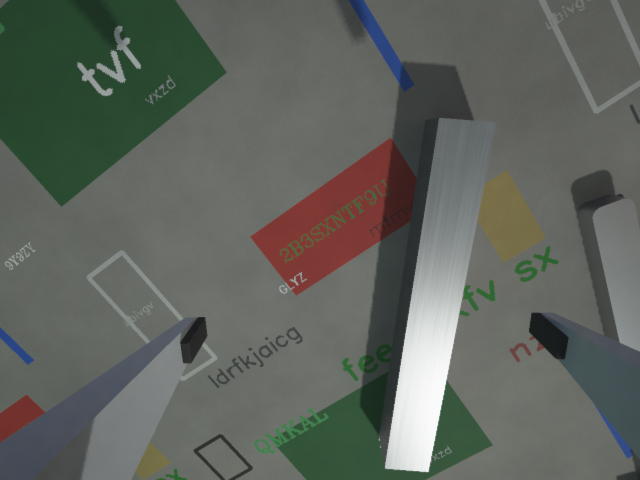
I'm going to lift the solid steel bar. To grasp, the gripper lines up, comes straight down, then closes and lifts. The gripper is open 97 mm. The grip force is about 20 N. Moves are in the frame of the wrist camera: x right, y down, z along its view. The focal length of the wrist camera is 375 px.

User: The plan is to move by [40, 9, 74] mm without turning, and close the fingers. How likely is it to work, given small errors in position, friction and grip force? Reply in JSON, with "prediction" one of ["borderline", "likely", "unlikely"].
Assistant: {"prediction": "likely"}

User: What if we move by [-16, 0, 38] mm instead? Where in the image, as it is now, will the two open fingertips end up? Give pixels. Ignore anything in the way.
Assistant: [196, 304] and [436, 301]

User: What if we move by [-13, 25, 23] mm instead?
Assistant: [190, 380] and [458, 377]

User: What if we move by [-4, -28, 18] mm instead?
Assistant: [210, 236] and [487, 231]
